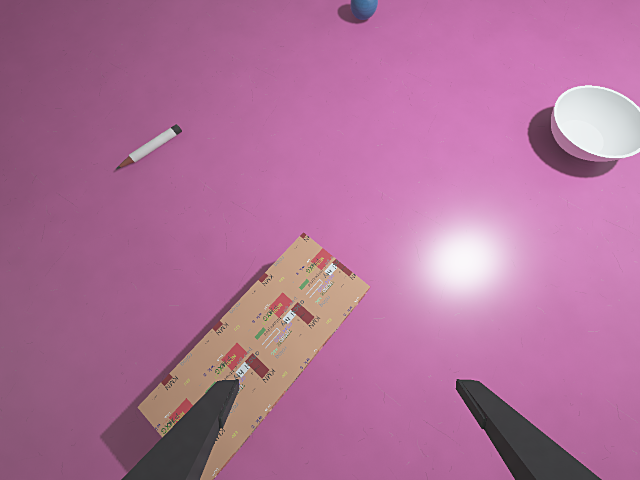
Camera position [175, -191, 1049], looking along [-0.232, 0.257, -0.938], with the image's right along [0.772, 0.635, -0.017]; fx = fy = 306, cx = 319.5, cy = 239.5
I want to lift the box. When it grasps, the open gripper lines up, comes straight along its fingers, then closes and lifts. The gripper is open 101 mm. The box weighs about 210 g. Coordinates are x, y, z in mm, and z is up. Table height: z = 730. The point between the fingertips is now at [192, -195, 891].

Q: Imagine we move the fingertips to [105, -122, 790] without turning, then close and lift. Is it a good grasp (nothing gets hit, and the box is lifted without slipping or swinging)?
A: No.

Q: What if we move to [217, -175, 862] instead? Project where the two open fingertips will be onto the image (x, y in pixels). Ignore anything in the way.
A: [310, 379] and [492, 379]

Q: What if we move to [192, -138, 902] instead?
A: [315, 286] and [526, 285]
